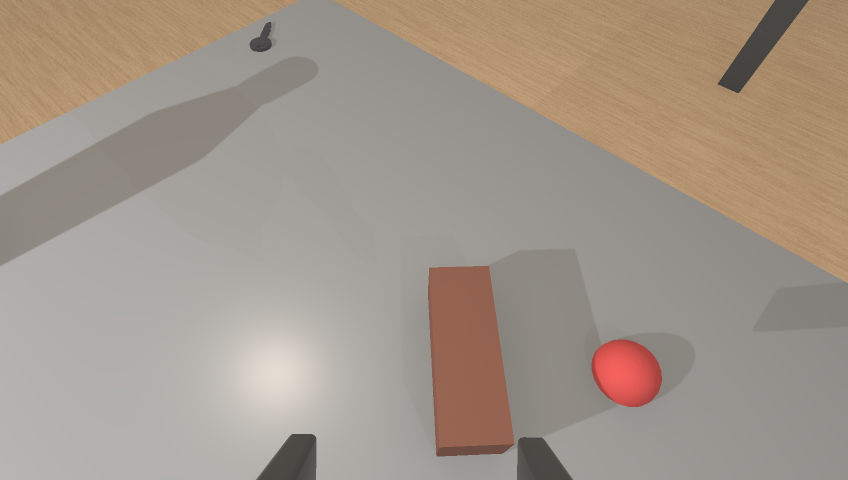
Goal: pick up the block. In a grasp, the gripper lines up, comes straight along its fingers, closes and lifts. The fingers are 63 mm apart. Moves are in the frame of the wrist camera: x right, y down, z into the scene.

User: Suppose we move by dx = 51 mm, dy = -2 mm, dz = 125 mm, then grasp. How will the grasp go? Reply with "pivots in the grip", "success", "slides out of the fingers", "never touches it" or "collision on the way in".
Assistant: collision on the way in

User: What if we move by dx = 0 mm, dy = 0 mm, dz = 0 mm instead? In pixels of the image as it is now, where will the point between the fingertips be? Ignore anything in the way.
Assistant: (417, 463)

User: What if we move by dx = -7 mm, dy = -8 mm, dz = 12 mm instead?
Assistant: (397, 420)

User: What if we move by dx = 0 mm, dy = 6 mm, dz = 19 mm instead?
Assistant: (417, 452)

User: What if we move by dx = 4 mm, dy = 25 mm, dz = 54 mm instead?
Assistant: (428, 456)

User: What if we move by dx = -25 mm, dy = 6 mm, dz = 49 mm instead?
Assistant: (360, 417)

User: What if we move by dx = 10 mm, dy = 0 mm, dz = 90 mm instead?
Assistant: (438, 373)

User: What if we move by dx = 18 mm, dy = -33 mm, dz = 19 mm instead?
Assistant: (467, 343)
